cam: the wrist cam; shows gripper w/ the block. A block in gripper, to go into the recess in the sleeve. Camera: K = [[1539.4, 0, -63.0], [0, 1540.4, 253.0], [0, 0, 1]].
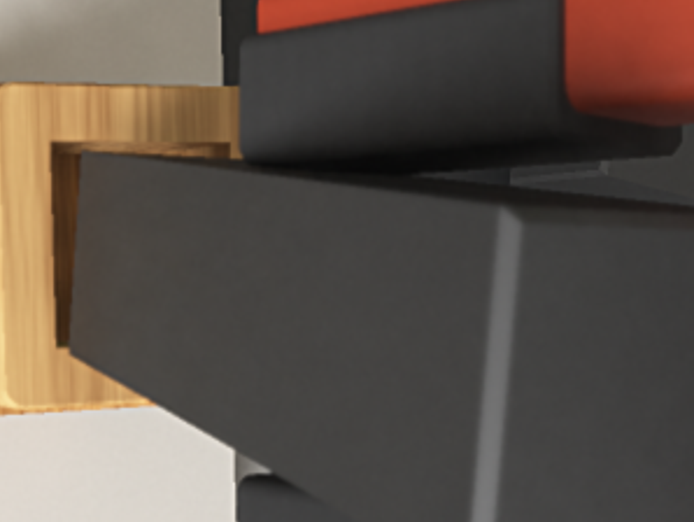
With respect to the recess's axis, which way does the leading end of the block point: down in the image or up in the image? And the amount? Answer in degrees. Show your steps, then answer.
Leading end at (168, 255)
50 mm back along its center line: (412, 328)
If it were straight, that would be at (501, 239)
The difference has a component of 82.9 px down in the image
At about 13.55 px/mm, that's 82.9 / 13.55 = 6.1 mm
Its rear end leans asin(6.1 / 50) = 7° that way, so its leading end points up in the image
Final answer: up, 7°
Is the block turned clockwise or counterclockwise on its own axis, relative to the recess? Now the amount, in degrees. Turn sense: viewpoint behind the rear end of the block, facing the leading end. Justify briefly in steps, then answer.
Across its leading end, its midline runs from (162, 347) to (175, 163)
Matched to the recess, that would run from (166, 347) to (171, 162)
So it's rolled about 3° clockwise
Final answer: clockwise, 3°
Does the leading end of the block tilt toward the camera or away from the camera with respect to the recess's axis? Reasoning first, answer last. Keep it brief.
Leading end at (168, 255)
50 mm back along its center line: (412, 328)
If it were straight, that would be at (501, 239)
The difference has a component of 84.6 px toward the camera
At about 11.04 px/mm, that's 84.6 / 11.04 = 7.7 mm
Its rear end leans asin(7.7 / 50) = 9° that way, so its leading end points away from the camera
Final answer: away
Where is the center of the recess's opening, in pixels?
(144, 242)
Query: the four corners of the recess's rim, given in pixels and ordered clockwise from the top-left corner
(49, 140), (229, 142), (235, 340), (55, 348)
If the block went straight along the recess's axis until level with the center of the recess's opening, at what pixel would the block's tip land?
(145, 256)
